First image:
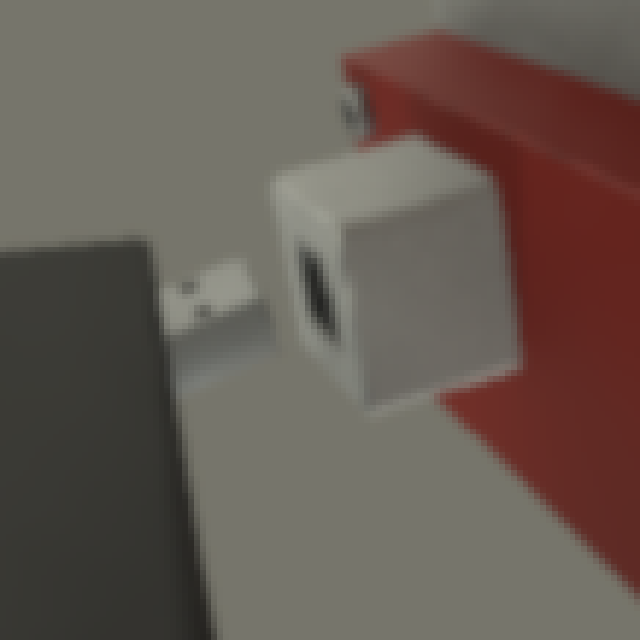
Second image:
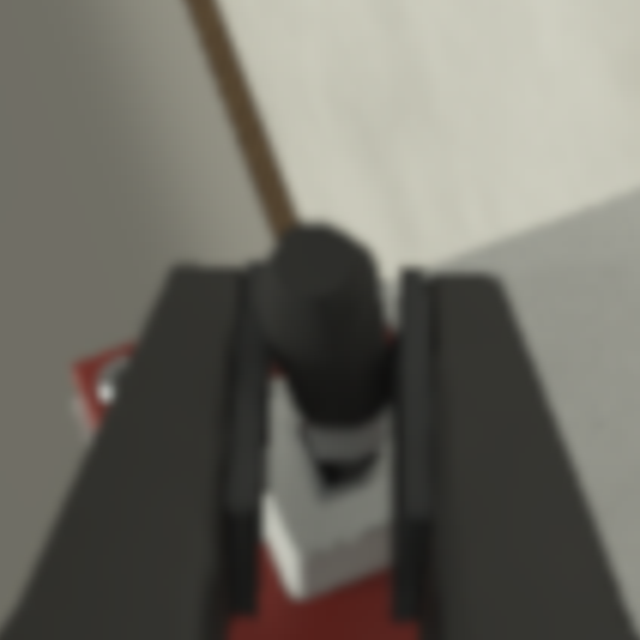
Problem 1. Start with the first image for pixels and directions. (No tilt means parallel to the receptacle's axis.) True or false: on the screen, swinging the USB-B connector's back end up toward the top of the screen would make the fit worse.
False
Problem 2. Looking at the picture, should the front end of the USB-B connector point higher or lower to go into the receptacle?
lower
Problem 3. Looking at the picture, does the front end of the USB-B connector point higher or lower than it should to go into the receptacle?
higher
